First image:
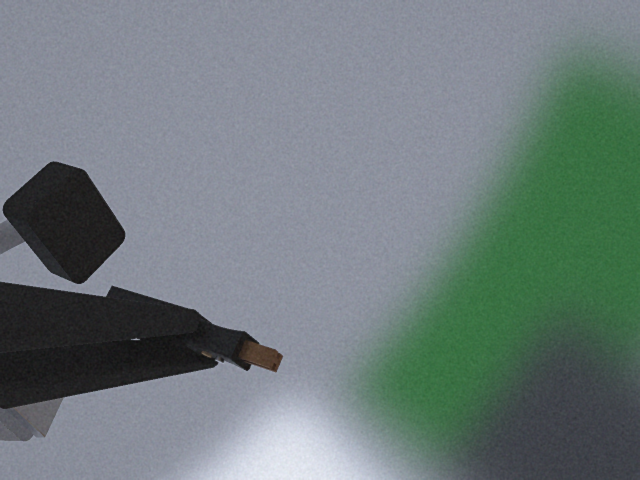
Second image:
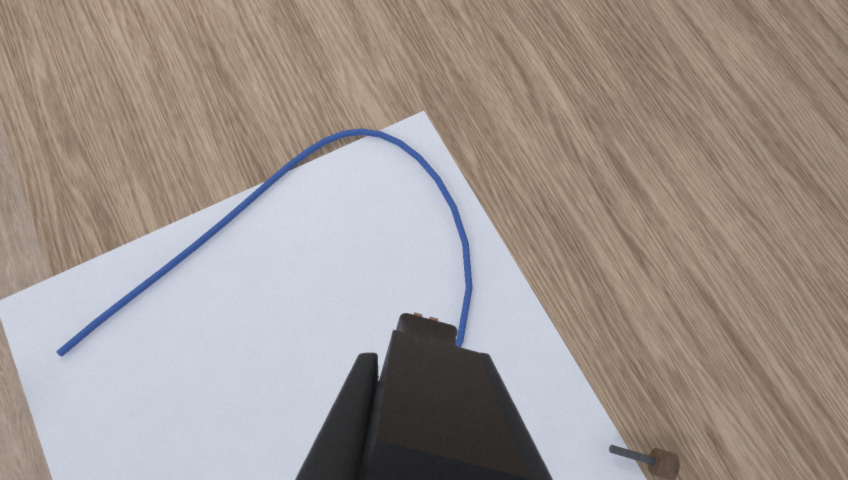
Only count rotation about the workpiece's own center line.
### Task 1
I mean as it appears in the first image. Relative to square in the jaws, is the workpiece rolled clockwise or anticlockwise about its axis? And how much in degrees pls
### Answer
15° anticlockwise
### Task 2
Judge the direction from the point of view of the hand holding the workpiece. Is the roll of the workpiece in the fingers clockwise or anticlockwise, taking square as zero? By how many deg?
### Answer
15° clockwise
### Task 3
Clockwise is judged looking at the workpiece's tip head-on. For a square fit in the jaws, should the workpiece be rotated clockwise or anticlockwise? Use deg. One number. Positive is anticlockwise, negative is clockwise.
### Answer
-15
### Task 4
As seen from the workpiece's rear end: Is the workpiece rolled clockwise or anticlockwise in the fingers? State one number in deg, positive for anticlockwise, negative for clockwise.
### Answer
-15
